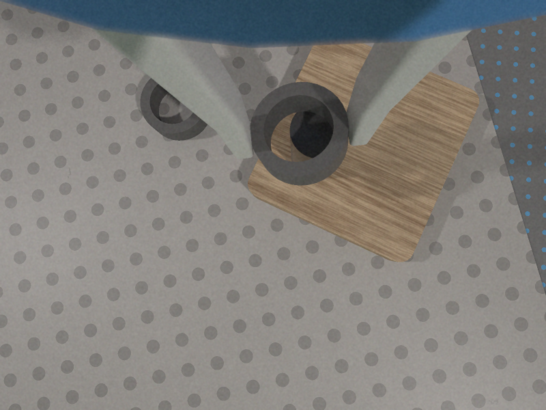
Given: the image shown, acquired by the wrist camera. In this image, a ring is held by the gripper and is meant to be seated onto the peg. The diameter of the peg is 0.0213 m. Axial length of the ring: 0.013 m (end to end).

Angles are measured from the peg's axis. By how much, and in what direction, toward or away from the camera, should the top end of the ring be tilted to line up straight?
4° toward the camera

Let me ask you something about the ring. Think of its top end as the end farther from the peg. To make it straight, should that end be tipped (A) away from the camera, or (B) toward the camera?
B

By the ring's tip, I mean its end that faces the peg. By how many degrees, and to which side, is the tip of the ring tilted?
8° to the right

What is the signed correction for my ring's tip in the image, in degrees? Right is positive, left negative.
-8°

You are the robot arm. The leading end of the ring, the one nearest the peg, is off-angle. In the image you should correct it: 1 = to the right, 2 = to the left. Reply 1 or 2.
2

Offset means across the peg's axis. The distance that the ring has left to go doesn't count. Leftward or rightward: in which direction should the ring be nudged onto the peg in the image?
Rightward

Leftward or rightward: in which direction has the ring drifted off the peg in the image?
Leftward

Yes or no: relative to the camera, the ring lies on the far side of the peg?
No

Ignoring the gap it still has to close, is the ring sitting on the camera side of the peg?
Yes
